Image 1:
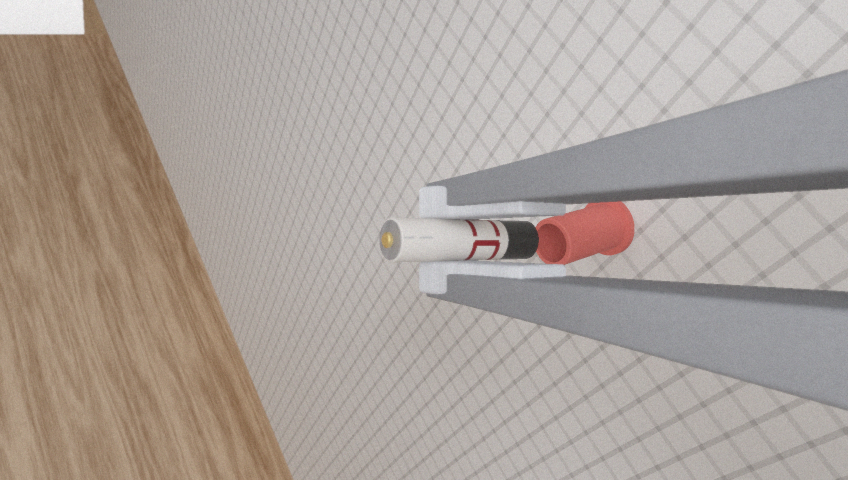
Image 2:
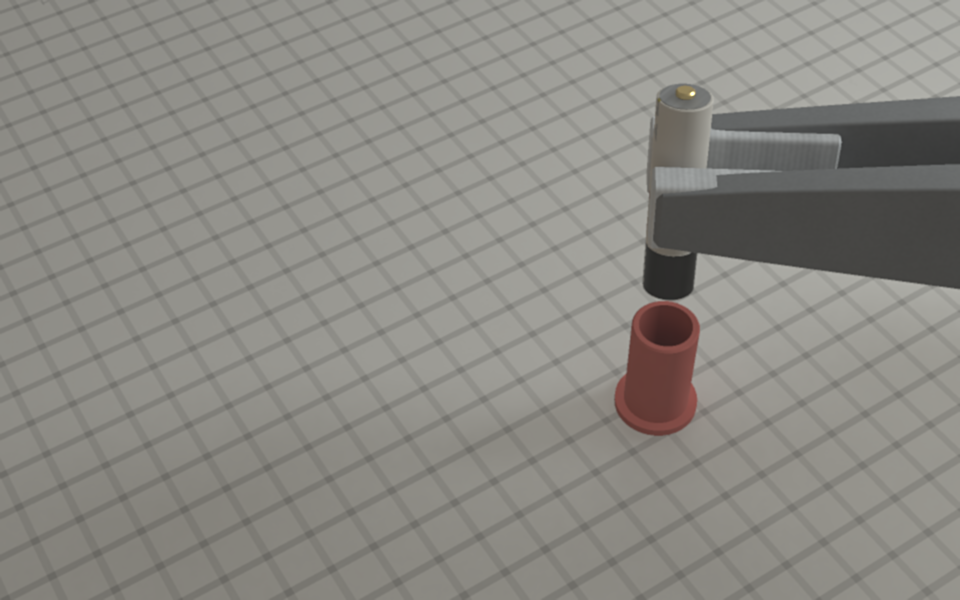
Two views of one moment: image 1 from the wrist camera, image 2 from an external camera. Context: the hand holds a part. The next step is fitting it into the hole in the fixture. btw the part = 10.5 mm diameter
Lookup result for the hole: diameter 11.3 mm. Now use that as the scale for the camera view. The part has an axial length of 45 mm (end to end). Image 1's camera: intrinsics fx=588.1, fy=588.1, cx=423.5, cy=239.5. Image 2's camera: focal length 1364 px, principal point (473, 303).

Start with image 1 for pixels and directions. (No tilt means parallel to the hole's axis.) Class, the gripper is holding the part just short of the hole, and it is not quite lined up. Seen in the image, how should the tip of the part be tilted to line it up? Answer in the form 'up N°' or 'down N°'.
up 11.5°

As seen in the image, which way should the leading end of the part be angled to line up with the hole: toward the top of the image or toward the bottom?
top

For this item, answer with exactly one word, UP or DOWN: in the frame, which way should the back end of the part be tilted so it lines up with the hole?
DOWN

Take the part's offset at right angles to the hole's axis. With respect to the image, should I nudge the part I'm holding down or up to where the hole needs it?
down

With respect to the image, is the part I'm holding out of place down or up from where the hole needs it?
up

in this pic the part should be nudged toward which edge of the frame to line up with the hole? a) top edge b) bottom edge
b
